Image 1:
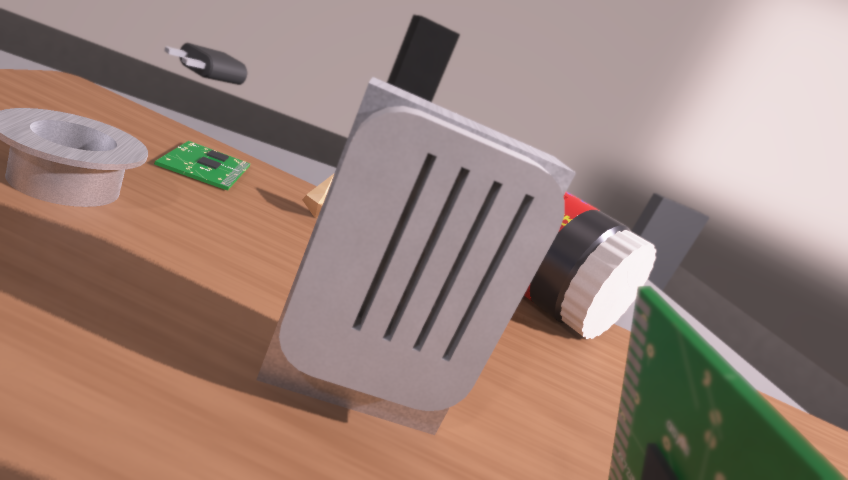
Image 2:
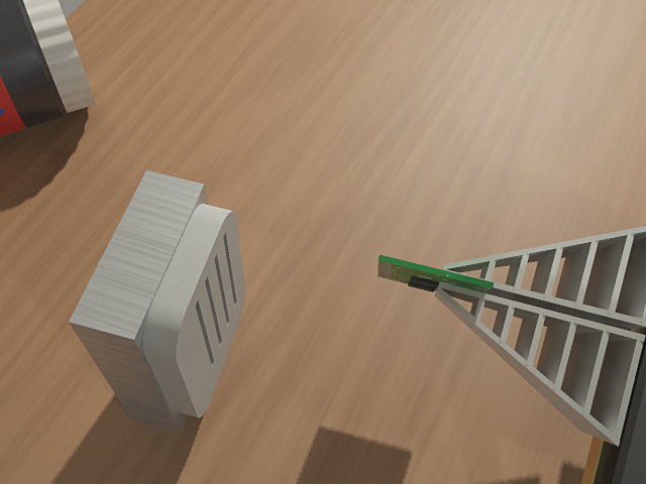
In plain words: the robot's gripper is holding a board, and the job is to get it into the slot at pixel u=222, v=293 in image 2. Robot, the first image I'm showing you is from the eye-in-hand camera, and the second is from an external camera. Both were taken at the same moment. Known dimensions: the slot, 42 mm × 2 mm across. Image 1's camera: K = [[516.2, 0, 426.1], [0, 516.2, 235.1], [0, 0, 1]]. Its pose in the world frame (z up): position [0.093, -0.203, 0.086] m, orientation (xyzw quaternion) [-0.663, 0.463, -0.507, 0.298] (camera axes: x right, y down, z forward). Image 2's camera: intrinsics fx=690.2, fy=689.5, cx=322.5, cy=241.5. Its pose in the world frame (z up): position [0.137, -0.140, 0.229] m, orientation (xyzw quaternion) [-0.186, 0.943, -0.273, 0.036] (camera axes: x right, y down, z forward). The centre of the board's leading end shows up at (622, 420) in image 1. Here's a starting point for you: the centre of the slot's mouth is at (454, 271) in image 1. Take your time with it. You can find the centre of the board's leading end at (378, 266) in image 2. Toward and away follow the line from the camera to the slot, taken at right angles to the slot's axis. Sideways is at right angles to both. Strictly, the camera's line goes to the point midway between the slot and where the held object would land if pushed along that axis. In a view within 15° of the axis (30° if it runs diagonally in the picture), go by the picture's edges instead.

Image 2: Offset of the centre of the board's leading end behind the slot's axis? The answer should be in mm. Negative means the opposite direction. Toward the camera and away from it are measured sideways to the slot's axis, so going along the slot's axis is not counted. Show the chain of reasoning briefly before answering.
Image 2: leading end at (378, 266), slot at (222, 293)
Image 1: leading end at (622, 420), slot at (454, 271)
Let g be the gap along the axis, d the offset away from image 2's camera, and s the offset downward in image 2
s ≈ -18.7 mm
In image 2 it looks 42.1 mm out along the axis: 0.97 g + 0.23 d + 0.01 s = 42.1
In image 1 it looks 25.5 mm out along the axis: 0.43 g + 0.89 d - 0.14 s = 25.5
Solving: g = 42.4 mm, d = 5.2 mm
So: 5.2
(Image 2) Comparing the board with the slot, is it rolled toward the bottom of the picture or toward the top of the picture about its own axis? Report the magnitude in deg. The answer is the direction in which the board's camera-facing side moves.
24° down
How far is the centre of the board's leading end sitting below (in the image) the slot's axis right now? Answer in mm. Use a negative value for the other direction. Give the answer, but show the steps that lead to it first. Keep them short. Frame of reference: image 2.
Leading end at (378, 266), slot at (222, 293)
Gap along the axis ≈ 42.3 mm
Pushed straight in, it lands at (242, 233)
Its miss has a component of 63.0 px toward the top of the picture
Scale that way ≈ 3.36 px/mm
Offset = 63.0 / 3.36 = 18.8 mm
So: -18.8
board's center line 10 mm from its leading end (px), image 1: (655, 477)
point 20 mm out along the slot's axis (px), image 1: (466, 319)
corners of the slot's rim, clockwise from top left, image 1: (494, 180), (503, 184), (420, 351), (412, 349)
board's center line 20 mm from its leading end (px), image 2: (445, 283)
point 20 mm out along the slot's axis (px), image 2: (288, 309)
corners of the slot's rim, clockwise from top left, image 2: (216, 253), (229, 321), (227, 326), (214, 259)
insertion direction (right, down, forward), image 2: [-0.97, -0.24, 0.11]
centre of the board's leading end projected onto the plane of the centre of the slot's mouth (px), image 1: (542, 284)
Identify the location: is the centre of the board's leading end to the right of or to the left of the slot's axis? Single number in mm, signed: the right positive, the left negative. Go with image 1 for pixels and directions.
16.1
